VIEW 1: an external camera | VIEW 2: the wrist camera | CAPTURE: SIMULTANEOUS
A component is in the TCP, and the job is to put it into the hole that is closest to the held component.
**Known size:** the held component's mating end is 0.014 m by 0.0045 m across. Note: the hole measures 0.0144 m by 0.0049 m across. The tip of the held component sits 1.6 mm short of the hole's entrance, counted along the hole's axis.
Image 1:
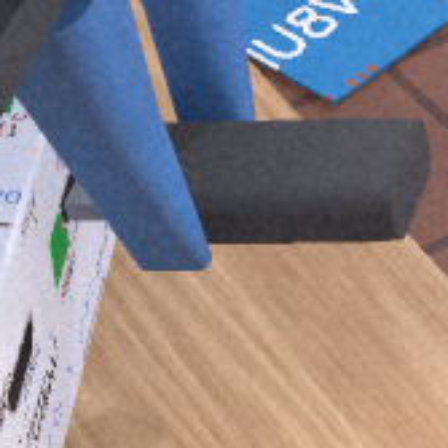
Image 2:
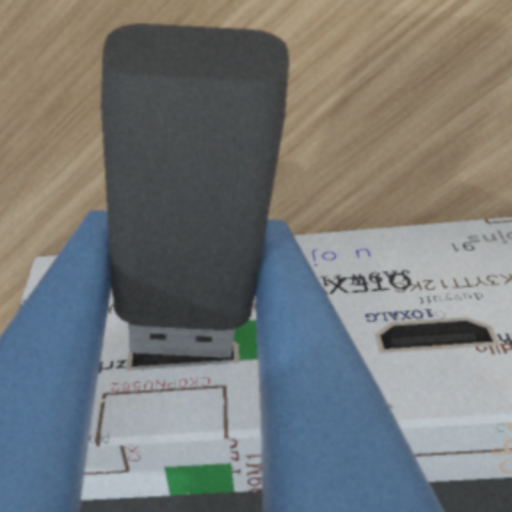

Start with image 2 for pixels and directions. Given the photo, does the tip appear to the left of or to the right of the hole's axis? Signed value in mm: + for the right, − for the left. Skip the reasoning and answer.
-0.1
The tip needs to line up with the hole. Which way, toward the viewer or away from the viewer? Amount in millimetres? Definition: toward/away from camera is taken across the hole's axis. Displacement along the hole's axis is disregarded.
0.1 mm toward
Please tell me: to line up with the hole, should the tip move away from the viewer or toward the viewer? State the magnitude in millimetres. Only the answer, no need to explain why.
0.1 mm toward
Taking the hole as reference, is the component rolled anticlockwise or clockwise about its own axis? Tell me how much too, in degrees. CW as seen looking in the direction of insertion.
2° clockwise
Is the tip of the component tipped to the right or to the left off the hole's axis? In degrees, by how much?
7° left
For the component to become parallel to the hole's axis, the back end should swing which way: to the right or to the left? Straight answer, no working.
Left
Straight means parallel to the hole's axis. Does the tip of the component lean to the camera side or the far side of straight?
It leans to the far side, by 14°.
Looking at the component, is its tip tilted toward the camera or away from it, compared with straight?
away
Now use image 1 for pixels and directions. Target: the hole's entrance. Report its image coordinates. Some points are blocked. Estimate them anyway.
[72, 183]
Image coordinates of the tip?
[84, 183]
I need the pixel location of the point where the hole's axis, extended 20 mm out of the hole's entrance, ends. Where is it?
[219, 193]
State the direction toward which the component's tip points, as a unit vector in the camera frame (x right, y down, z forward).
[-0.92, -0.08, 0.37]
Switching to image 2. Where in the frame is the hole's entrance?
[182, 352]
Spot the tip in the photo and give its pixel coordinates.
[180, 343]
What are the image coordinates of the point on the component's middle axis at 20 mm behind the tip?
[185, 244]
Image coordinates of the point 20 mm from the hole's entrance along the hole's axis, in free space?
[164, 233]
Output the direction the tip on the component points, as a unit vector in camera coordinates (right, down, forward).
[-0.03, 0.64, 0.77]
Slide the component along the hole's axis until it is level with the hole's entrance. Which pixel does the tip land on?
[181, 351]
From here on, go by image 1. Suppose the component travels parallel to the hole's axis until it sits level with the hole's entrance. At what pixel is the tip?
[72, 183]
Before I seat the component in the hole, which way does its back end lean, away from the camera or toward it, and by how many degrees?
Toward the camera, by 15 degrees.
